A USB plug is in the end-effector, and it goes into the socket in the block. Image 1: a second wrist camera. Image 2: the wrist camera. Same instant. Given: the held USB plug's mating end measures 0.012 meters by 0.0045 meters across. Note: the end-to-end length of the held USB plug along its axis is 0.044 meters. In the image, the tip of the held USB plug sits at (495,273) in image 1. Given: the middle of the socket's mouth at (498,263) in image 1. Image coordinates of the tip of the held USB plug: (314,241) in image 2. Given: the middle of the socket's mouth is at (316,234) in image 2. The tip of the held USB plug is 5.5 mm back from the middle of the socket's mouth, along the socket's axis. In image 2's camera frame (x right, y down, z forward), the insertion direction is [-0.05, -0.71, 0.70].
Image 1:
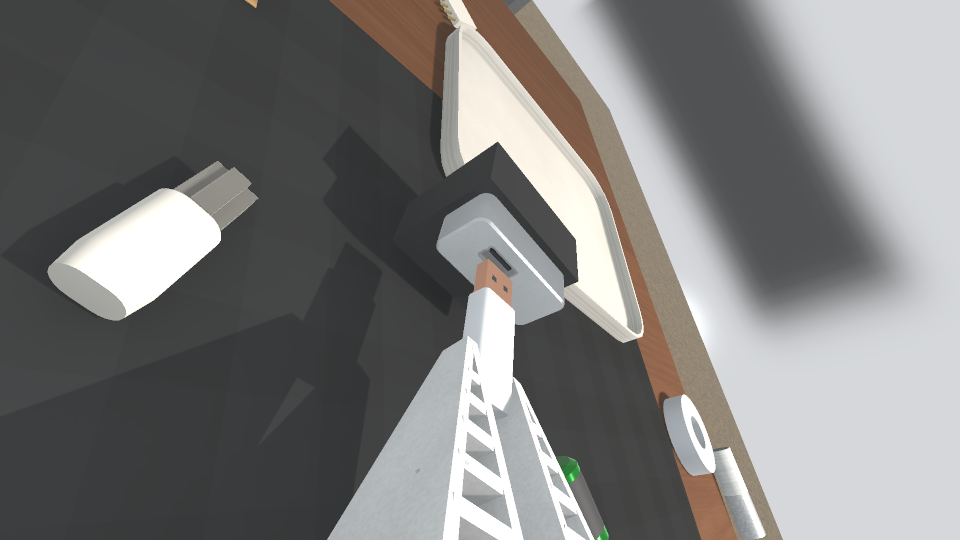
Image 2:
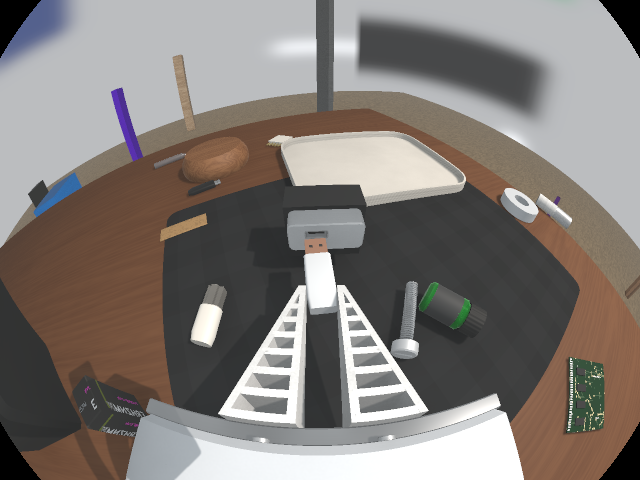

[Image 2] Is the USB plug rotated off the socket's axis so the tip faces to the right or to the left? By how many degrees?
3 deg left

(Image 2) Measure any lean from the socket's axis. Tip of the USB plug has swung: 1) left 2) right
1

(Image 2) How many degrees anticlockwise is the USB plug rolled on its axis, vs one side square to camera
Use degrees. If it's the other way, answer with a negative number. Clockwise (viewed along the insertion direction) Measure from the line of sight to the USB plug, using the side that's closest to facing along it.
-3

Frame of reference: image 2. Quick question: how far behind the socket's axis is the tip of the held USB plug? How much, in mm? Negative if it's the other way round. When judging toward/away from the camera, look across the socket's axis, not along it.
-0.4

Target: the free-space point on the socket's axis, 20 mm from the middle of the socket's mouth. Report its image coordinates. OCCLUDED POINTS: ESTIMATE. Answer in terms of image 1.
(491,311)

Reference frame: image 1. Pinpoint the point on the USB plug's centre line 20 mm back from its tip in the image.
(490,325)

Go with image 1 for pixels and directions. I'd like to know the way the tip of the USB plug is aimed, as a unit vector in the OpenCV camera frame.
[0.09, -0.71, 0.70]

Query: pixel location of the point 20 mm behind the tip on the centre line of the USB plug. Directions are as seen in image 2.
(318,269)

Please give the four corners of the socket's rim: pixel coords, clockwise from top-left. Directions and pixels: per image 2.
(305,232), (327,231), (327,237), (306,238)

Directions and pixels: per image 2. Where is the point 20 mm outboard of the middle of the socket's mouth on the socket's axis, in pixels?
(318,261)

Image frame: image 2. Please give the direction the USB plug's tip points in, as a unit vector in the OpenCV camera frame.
[-0.10, -0.71, 0.70]

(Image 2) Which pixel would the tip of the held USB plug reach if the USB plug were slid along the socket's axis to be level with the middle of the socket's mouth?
(314,234)

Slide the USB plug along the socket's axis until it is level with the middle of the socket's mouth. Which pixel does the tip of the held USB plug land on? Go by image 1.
(496,261)

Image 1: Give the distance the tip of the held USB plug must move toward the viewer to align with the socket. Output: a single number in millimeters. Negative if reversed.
-1.0
